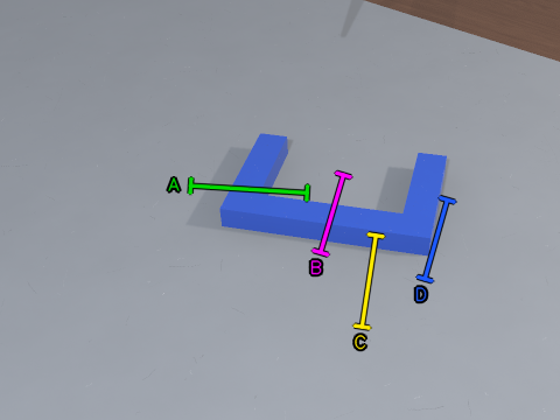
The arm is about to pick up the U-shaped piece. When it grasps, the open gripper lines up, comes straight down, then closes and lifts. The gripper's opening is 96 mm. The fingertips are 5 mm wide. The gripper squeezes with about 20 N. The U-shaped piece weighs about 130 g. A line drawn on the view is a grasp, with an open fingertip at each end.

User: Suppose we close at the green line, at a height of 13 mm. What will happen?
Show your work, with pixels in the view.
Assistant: Open fingertips: (190, 185) and (307, 192)
Way in: clear.
The fingers overlap it by 5 mm from their tips.
Width at the pads: 24 mm
Once gripped, the pads press on it about 5° from head-on.
Weight: about 130 g
Center of mass: (334, 200), 72 mm horizontally from the middle of where it's gripped
The pads can hold that.
Answer: It's held firmly, and lifts cleanly.
